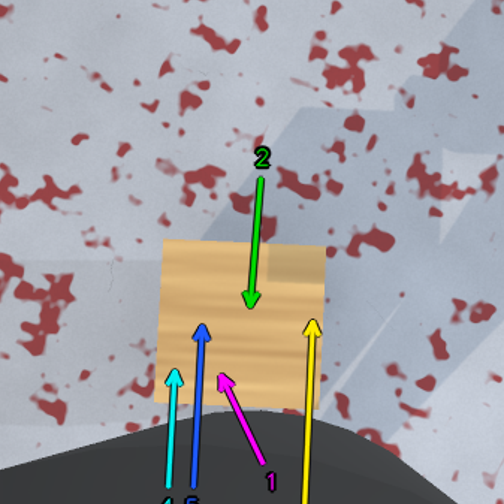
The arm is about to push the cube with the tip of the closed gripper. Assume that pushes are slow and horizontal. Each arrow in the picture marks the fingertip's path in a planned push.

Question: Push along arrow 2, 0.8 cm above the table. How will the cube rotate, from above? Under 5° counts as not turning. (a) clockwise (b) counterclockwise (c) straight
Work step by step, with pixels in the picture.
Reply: The push goes from [260, 178] to [250, 305].
In the picture, it goes mostly down.
The center of mass is at [245, 328]. Projected to the push's height, it's at [248, 331].
The push's line passes through the center of mass.
Pushing down, through the center of mass, slides it with almost no turn.
Answer: c
